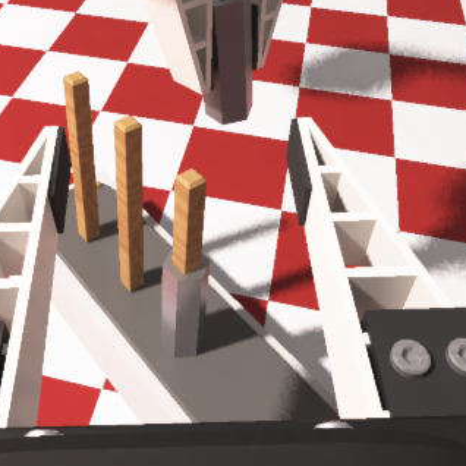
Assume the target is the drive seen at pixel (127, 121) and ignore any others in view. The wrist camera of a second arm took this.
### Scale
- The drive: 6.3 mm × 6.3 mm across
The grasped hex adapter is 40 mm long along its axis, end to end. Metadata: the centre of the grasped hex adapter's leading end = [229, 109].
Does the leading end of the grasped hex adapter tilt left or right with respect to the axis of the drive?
right
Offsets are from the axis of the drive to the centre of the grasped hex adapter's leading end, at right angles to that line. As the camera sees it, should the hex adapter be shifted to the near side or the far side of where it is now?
the near side
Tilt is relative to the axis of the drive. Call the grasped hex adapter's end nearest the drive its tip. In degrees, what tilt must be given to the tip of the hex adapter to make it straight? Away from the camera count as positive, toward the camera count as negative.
-5.5°
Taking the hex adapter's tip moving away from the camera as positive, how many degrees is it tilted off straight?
5.5°
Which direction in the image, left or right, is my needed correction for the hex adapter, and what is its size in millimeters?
Left, 30 mm
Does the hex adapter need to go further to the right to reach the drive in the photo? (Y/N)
N
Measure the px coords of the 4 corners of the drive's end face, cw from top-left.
[115, 120], [129, 113], [140, 122], [125, 128]
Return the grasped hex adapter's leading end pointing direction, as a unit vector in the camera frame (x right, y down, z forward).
[0.11, 0.71, 0.69]
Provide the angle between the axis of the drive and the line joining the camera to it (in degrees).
53.0 degrees
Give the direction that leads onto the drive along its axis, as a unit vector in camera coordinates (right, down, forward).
[-0.01, 0.78, 0.63]
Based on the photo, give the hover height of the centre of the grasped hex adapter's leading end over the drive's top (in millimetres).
3 mm
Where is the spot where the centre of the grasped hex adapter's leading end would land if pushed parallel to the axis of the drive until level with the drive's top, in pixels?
[228, 117]
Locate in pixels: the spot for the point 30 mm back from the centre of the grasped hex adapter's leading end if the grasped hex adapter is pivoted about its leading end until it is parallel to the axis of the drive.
[237, 18]
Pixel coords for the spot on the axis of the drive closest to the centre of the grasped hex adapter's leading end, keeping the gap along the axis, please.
[127, 113]
